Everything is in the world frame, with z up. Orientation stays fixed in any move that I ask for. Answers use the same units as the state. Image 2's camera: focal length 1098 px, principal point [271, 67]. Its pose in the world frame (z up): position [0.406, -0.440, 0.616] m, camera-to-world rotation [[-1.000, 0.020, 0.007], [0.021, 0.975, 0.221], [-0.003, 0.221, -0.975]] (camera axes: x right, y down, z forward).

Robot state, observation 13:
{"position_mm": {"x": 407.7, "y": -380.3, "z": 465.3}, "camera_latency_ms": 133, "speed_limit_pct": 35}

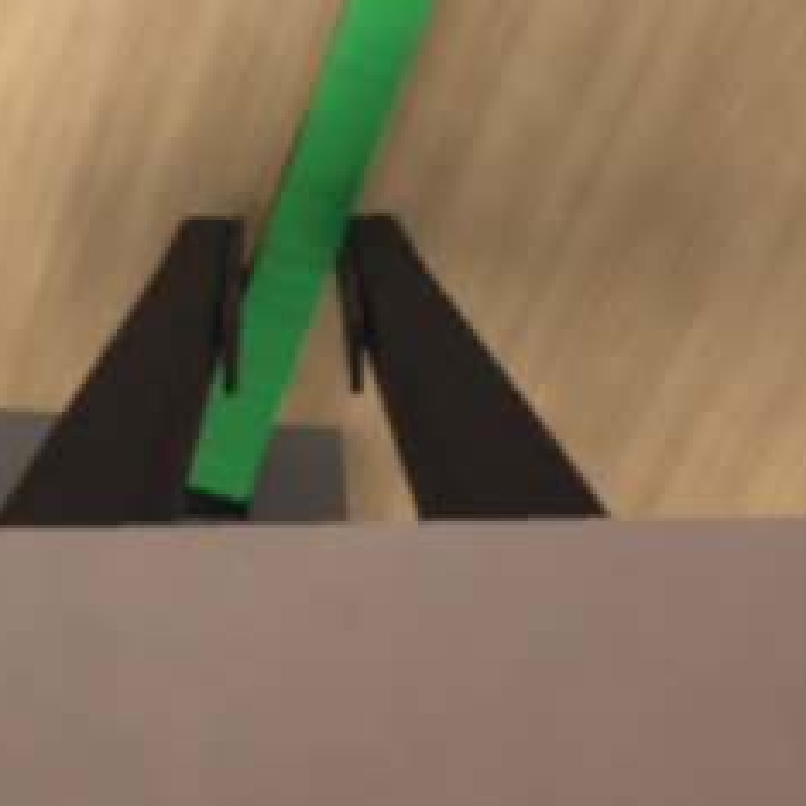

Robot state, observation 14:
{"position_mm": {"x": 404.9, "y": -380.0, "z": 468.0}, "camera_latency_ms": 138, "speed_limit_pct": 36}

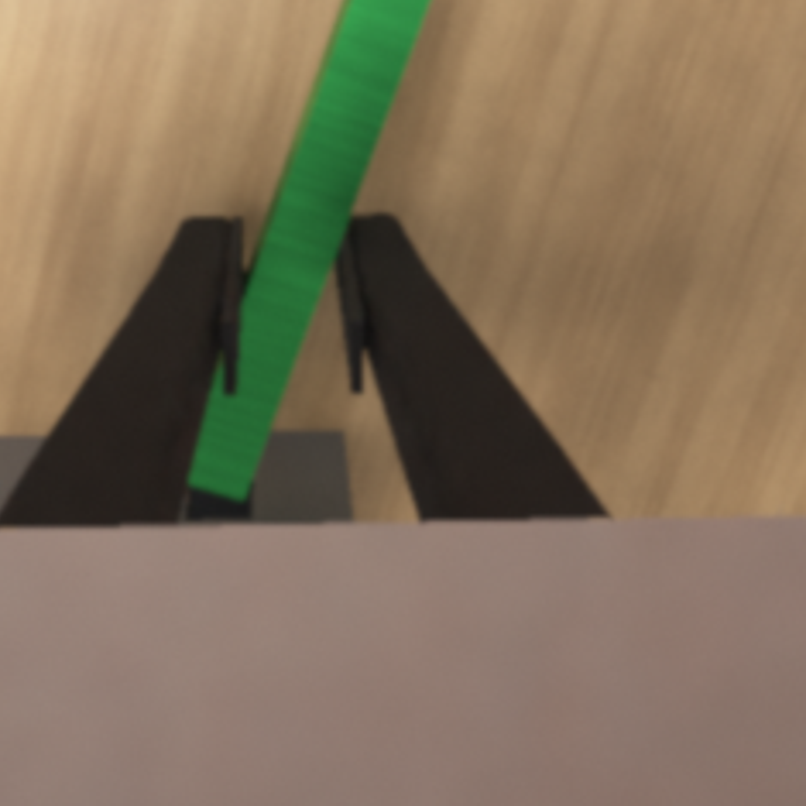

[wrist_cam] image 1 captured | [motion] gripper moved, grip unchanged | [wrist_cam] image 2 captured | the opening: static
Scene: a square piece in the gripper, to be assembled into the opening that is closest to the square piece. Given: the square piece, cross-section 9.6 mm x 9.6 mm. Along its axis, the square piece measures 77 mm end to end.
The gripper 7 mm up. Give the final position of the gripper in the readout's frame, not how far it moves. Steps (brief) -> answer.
Now at {"x": 404.9, "y": -380.0, "z": 468.0}
Move by {"x": 0.0, "y": 0.0, "z": 7.0}
x: 404.9 + 0.0 = 404.9
y: -380.0 + 0.0 = -380.0
z: 468.0 + 7.0 = 475.0
So: {"x": 404.9, "y": -380.0, "z": 475.0}
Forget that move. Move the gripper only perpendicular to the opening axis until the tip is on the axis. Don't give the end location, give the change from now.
{"x": -0.7, "y": 0.0, "z": -3.1}
